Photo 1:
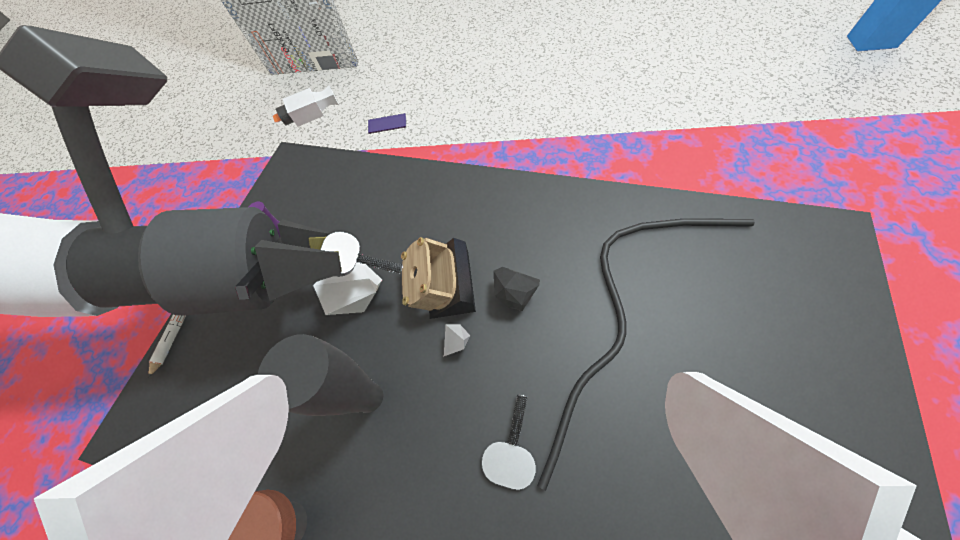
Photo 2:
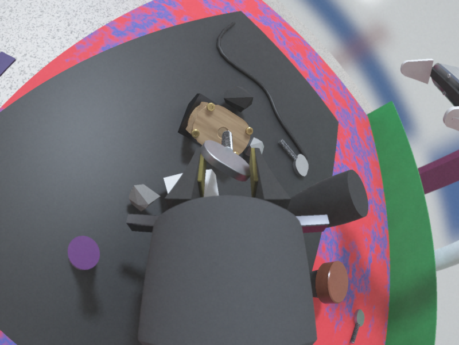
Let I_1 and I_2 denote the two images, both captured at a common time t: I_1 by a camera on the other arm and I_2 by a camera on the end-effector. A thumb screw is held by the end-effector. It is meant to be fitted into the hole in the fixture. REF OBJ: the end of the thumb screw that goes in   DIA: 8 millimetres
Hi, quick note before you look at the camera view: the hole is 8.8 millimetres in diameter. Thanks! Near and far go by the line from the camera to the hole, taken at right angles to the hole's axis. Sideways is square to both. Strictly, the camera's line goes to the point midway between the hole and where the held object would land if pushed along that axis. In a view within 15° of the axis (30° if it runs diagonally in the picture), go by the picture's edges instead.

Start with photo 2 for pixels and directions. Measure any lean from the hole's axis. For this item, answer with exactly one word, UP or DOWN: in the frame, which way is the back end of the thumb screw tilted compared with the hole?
DOWN
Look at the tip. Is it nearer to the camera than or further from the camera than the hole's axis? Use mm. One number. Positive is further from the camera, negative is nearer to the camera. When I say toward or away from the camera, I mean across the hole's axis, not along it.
0
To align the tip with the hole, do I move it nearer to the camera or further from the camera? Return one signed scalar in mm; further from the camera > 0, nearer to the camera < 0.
0
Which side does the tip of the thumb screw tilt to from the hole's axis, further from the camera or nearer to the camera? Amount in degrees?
Further, 12.2°
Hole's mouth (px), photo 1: [413, 272]
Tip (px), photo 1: [401, 269]
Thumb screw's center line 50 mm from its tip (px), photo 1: [330, 251]
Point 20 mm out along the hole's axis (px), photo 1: [389, 266]
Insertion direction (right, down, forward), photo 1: [0.75, 0.22, 0.63]
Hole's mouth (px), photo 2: [223, 133]
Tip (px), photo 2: [227, 135]
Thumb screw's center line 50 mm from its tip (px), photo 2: [226, 165]
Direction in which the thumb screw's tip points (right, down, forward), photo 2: [-0.01, -0.47, 0.88]
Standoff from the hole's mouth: 10 mm
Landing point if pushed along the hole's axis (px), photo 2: [222, 133]
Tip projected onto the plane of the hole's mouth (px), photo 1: [413, 272]
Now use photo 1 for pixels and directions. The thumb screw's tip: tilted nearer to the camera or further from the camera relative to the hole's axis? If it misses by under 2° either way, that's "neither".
Nearer
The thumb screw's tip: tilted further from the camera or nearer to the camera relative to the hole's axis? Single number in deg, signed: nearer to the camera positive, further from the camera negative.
21.1
